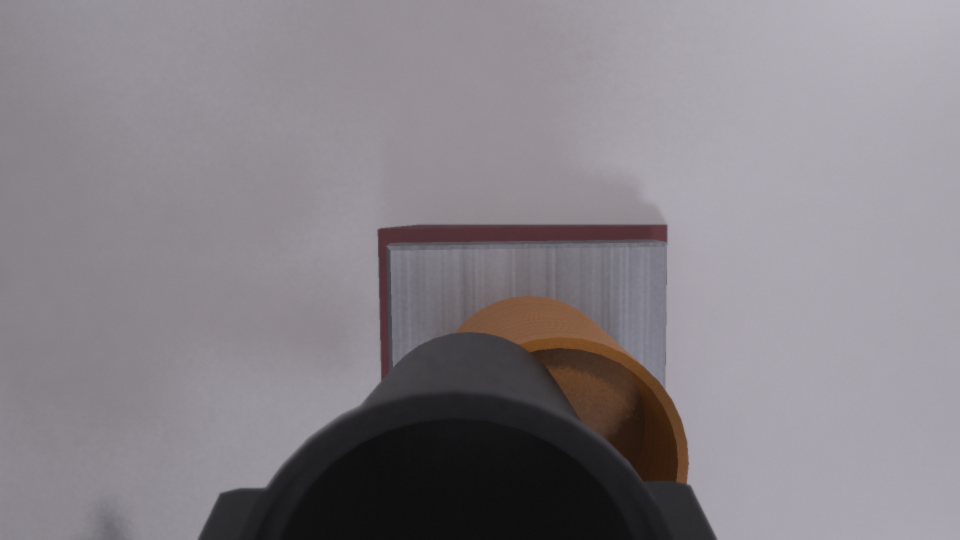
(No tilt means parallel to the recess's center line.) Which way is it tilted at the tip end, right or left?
right
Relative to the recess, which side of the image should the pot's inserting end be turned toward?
Left
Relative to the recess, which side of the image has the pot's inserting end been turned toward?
Right
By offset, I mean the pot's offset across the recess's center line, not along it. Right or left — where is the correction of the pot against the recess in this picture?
Right
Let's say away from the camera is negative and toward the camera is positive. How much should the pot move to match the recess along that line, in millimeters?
-7.7 mm
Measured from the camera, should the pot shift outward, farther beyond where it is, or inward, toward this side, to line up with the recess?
Outward
